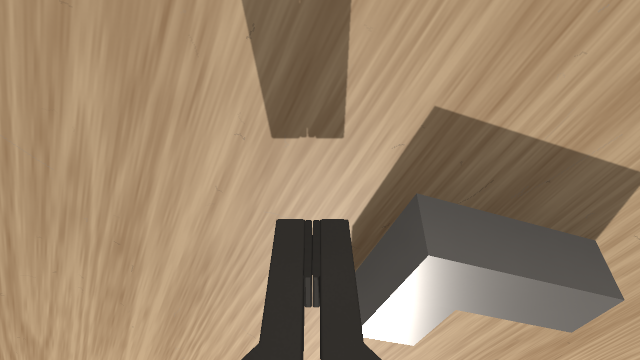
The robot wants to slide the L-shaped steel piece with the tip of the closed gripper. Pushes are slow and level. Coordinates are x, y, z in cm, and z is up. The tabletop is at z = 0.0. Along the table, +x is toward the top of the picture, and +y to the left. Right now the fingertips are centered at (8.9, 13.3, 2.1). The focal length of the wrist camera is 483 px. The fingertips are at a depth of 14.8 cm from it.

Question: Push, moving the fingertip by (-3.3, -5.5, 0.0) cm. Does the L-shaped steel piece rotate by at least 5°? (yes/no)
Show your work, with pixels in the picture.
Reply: The push goes from (312, 236) to (466, 291).
In the picture, it goes mostly right.
The center of mass is at (468, 274). Projected to the push's height, it's at (473, 294).
The push's line passes through the center of mass.
Pushing right, through the center of mass, slides it with almost no turn.
Answer: no

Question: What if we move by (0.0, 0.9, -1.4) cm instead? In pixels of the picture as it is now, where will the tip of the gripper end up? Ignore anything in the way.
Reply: (285, 203)

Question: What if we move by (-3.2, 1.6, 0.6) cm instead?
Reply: (266, 306)

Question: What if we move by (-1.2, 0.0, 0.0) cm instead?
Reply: (313, 259)

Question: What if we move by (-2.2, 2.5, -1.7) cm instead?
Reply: (245, 236)
